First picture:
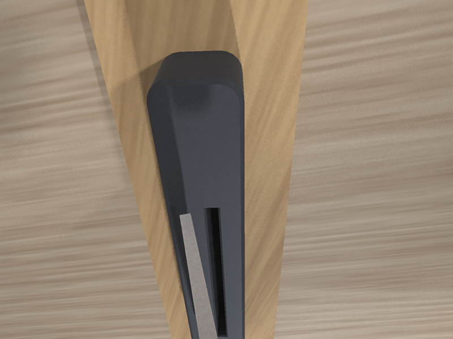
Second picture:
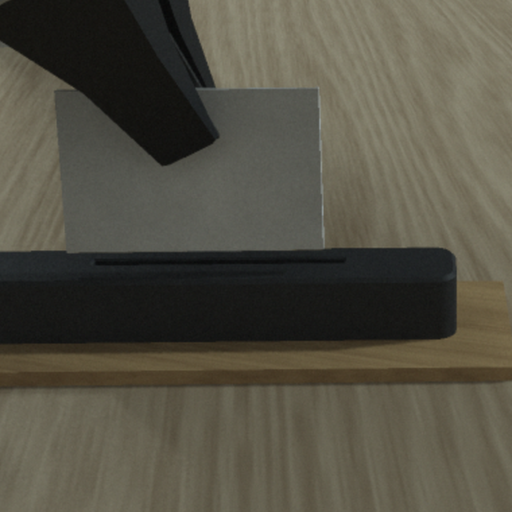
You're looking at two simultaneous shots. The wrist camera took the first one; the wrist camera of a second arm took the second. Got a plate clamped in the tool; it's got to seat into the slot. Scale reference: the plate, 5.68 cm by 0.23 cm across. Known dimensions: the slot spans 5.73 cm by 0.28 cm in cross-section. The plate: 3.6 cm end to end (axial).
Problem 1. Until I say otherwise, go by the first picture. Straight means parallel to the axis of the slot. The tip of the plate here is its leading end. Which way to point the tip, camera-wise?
Toward the camera.
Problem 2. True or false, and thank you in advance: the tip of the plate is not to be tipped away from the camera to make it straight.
True
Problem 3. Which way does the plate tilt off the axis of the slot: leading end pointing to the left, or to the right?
left
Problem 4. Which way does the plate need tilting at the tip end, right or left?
Right
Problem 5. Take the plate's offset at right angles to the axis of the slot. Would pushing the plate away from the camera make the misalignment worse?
No
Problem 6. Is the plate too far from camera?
No
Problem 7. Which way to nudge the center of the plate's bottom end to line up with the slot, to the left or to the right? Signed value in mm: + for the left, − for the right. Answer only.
-5.6
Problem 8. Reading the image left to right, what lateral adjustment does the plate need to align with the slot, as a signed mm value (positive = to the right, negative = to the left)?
+5.6 mm
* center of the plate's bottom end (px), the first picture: [196, 292]
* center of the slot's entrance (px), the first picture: [217, 284]
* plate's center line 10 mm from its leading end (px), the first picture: [203, 328]
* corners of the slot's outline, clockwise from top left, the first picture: [205, 209], [218, 209], [226, 336], [217, 336]
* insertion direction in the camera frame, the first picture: [0.02, -0.60, 0.80]
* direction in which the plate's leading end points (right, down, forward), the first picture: [-0.22, -0.58, 0.79]
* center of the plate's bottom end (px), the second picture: [196, 250]
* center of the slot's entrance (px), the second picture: [218, 260]
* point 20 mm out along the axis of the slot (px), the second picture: [210, 178]
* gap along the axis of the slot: 4.9 mm
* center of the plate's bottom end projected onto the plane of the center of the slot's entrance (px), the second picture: [198, 270]
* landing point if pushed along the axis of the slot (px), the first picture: [198, 276]
